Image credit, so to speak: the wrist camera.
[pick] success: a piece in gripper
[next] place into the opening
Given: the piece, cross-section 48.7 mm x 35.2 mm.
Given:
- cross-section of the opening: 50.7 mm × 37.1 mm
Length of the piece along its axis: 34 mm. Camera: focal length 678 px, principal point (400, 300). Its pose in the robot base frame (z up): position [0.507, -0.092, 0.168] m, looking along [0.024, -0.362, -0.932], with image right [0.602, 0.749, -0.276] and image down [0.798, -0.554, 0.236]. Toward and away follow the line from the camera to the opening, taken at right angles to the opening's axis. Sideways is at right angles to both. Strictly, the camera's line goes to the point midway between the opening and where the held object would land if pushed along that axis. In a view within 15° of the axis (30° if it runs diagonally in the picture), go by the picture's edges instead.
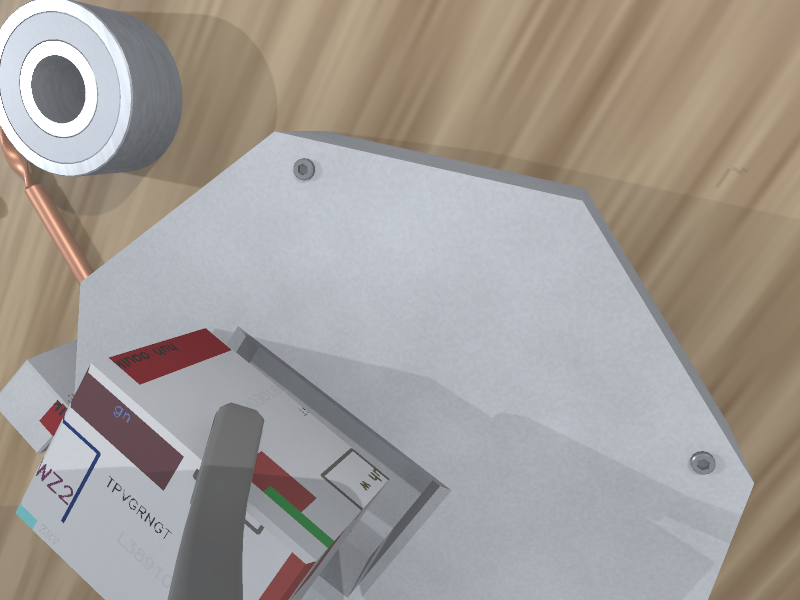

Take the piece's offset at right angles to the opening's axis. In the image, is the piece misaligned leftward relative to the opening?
Yes
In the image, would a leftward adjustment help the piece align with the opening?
No
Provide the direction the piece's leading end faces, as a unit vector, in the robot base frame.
[0.11, -0.01, -0.99]
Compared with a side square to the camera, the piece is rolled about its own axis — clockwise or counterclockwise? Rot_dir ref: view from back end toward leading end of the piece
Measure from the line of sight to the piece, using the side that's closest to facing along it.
Counterclockwise
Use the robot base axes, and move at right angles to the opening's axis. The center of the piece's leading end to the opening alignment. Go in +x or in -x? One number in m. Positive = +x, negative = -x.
0.0072
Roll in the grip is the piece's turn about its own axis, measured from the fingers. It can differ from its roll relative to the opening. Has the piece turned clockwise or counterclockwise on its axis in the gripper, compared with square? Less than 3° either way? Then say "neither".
neither
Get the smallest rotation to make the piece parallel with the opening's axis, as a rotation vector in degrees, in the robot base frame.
[0, 6, 0]
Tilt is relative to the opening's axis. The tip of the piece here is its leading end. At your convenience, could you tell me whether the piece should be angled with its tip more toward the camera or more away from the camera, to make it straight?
Toward
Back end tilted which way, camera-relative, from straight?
Toward the camera.
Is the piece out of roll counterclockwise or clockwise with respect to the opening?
Counterclockwise
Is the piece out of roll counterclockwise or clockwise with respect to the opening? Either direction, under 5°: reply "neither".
neither
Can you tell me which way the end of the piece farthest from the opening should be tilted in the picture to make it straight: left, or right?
Right
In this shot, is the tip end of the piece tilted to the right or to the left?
It's tilted to the right.
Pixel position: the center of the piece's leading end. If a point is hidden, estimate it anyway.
(256, 462)
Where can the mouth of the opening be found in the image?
(294, 475)
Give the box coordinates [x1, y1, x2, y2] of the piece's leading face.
[145, 333, 384, 589]
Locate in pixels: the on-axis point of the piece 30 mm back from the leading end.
(162, 527)
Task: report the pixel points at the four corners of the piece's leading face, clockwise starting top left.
(210, 333), (384, 477), (303, 589), (145, 448)
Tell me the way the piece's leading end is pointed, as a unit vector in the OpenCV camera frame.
[0.33, -0.14, 0.93]
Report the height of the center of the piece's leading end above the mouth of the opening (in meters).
0.0032 m
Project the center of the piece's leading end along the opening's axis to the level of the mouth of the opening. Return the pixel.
(264, 455)
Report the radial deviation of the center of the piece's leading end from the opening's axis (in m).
0.0078 m
